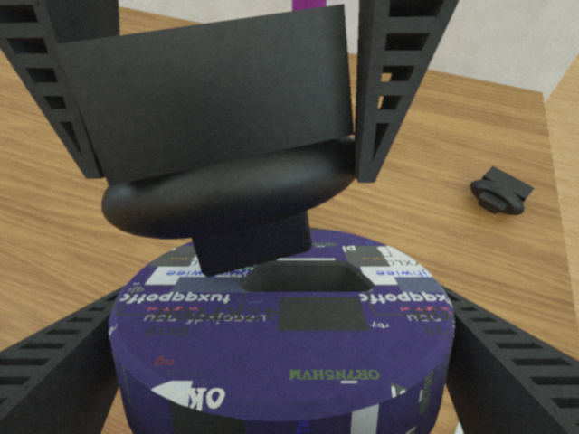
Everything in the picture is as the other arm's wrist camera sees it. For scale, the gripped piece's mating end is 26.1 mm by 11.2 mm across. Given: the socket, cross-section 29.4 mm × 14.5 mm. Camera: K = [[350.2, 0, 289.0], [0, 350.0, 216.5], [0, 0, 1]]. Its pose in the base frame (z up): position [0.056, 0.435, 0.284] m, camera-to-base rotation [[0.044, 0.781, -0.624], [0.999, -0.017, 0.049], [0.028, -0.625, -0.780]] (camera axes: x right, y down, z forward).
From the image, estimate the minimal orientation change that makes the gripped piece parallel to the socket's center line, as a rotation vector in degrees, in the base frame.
[-8, -5, -5]

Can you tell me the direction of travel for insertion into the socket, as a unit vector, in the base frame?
[0.54, 0.00, -0.84]

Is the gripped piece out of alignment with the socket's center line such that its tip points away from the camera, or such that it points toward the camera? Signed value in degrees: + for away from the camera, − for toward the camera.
5

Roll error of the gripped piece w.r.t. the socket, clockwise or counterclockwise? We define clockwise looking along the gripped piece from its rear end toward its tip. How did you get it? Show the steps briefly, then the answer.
Across its tip, its midline runs from (206, 266) to (303, 241)
Matched to the socket, that would run from (207, 260) to (305, 246)
So it's rolled about 14° counterclockwise
So: counterclockwise

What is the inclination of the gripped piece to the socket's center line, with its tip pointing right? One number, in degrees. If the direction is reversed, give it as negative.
9

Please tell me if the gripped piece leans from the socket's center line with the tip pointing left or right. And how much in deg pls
right, 9°

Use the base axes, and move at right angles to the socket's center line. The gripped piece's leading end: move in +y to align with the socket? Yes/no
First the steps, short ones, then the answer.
Move right ≈ 12.1 mm, along [0.02, 1.00, 0.01]
Move away from the camera ≈ -1.4 mm, along [-0.84, 0.03, -0.54]
y: 12.1 × 1.0 + -1.4 × 0.03 = 12.1 mm
So: yes
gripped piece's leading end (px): (256, 253)
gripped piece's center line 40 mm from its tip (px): (217, 78)
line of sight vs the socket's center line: 62°
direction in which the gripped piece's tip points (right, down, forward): [0.15, 0.90, 0.40]
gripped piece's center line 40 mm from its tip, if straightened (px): (250, 76)
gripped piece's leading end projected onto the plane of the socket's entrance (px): (256, 272)
